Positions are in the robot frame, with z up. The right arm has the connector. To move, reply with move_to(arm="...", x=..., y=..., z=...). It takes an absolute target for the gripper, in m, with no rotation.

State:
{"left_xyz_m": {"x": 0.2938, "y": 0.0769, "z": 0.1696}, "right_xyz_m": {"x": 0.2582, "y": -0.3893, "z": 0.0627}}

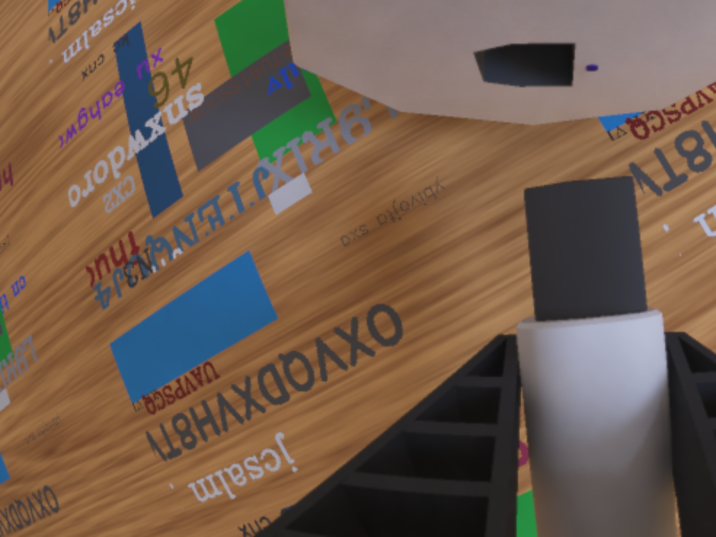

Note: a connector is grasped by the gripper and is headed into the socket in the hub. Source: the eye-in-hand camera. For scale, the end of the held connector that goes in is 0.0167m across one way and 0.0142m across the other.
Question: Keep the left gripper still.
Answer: move_to(arm="left", x=0.2938, y=0.0769, z=0.1696)
